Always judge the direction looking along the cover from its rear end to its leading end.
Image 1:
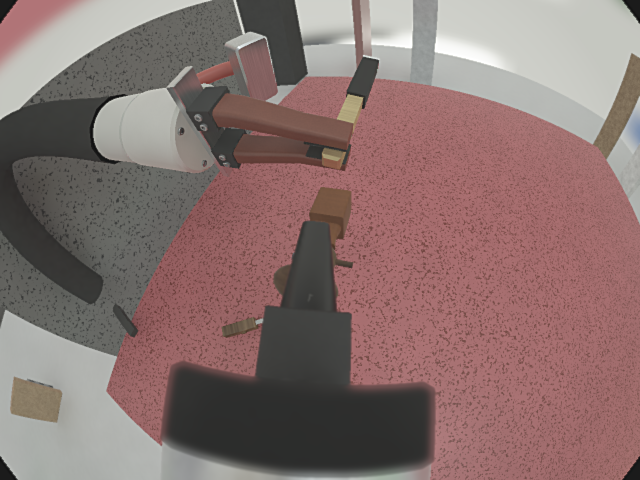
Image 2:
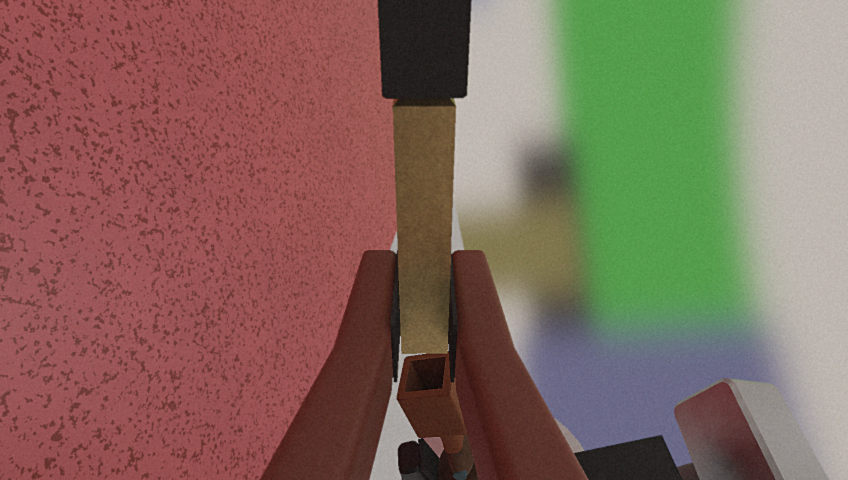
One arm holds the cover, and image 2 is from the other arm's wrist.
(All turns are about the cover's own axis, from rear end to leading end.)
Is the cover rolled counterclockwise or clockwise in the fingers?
counterclockwise
